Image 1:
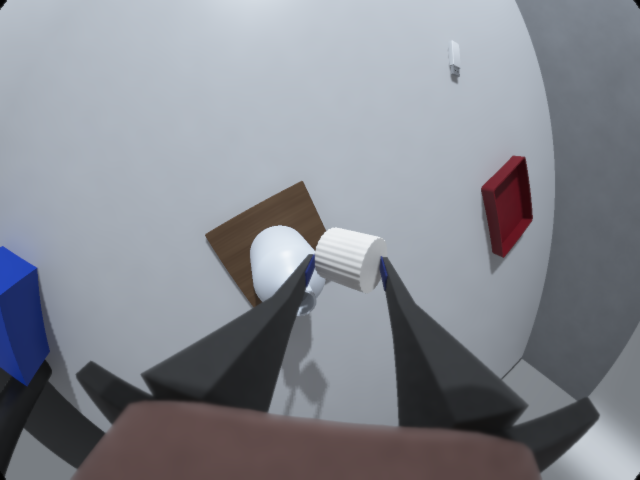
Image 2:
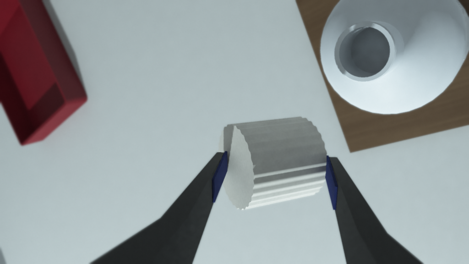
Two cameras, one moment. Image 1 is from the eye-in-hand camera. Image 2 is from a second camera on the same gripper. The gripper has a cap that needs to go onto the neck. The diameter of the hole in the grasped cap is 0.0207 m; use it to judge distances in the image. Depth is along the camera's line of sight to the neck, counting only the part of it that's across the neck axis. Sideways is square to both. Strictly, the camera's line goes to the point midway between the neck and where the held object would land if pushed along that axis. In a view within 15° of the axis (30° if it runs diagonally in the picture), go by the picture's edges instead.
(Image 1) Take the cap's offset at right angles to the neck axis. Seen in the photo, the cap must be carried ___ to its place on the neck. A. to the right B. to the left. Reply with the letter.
B
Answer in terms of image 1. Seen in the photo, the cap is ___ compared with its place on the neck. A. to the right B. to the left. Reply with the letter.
A
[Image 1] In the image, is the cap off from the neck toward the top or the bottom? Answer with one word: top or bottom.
top
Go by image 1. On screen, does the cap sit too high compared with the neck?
Yes
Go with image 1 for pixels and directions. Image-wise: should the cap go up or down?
Down
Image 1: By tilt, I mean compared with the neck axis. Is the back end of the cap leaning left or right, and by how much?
Right, 32°
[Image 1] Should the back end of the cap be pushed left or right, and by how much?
Left, 32°
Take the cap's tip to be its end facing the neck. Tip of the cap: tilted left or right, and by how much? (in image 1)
Left by 32°
